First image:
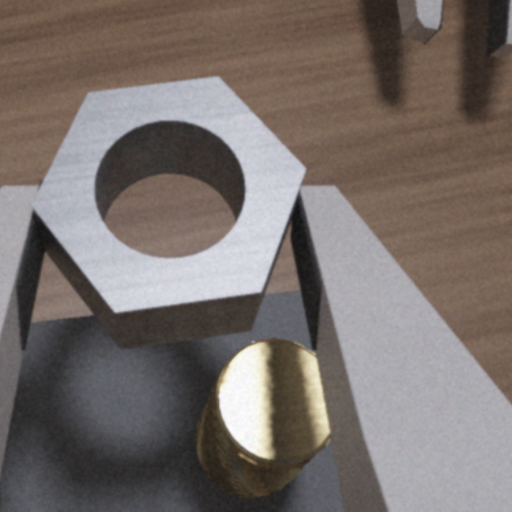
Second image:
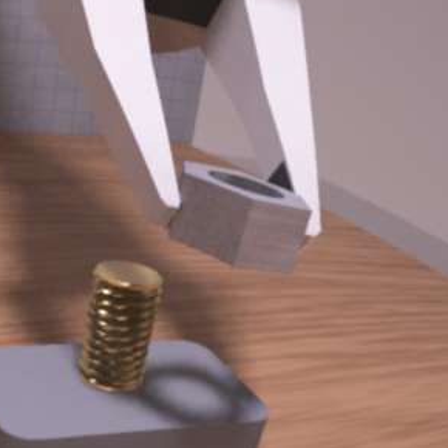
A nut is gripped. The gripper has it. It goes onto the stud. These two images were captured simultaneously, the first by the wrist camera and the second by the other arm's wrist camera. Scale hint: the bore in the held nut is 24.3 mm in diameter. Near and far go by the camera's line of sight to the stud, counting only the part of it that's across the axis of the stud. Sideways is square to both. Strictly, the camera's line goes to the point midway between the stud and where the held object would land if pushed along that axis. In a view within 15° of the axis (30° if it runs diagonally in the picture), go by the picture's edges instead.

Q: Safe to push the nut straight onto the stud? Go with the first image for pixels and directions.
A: Not yet. Swing the nut's top 4° right, pivoting on its lower end. Shift the nut 28.8 mm right and 13.8 mm to the near side. Then guide it straight on.
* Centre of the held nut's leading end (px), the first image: (169, 235)
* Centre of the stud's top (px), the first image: (278, 399)
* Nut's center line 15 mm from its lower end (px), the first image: (169, 200)
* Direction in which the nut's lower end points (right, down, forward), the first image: [0.00, 0.49, 0.87]
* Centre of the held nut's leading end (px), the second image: (228, 245)
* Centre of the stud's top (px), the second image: (129, 272)
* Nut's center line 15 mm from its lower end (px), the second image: (241, 200)
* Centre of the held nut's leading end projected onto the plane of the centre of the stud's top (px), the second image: (214, 305)
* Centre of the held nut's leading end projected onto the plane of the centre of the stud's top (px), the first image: (162, 275)
